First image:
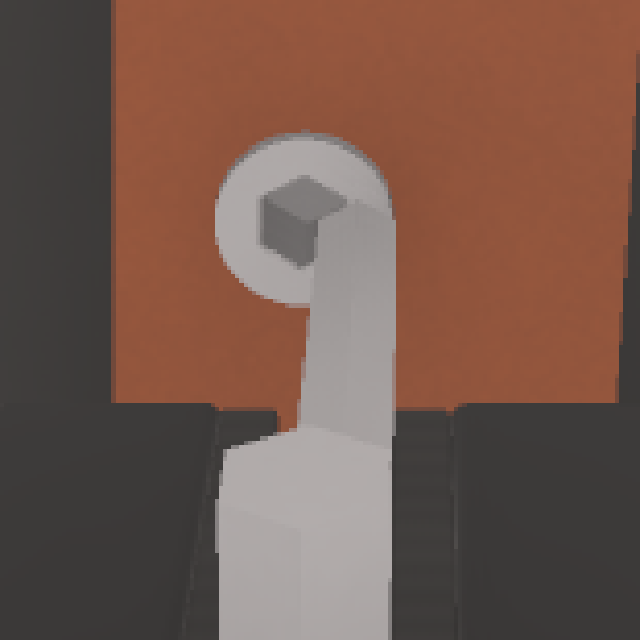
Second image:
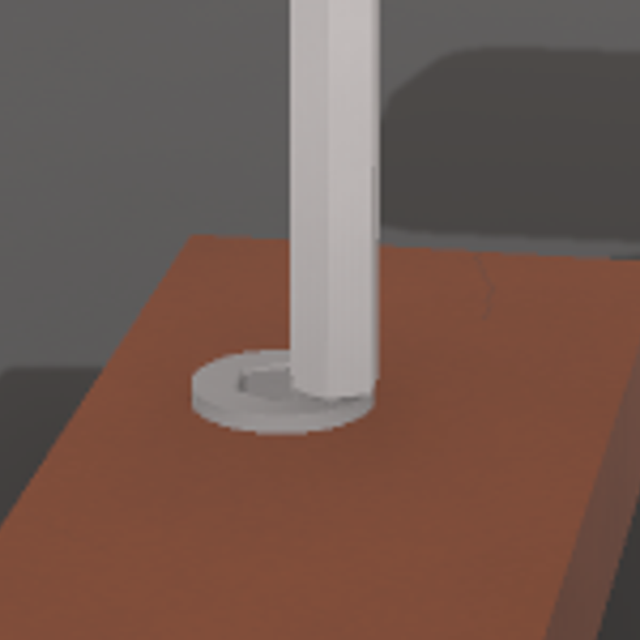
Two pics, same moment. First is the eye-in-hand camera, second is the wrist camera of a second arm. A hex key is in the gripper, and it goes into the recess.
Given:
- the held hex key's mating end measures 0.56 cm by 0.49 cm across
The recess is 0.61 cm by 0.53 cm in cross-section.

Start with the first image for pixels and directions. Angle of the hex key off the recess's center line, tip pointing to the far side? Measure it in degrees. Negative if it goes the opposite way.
0
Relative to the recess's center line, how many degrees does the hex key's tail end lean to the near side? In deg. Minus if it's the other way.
0
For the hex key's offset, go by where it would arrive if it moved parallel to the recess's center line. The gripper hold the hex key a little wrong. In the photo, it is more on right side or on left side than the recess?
Right side
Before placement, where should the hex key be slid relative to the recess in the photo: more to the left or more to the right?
It should be slid more to the left.
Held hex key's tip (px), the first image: (357, 239)
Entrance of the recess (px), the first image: (303, 223)
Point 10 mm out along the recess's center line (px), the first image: (294, 297)
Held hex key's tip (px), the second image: (334, 388)
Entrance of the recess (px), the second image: (282, 381)
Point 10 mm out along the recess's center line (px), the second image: (281, 226)
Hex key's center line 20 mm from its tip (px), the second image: (335, 70)
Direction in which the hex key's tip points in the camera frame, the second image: [0.00, 0.93, 0.37]
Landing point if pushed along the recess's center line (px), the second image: (334, 390)
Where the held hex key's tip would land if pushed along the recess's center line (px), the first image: (357, 238)
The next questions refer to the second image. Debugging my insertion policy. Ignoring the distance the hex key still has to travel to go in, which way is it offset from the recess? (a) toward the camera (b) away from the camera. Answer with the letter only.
a
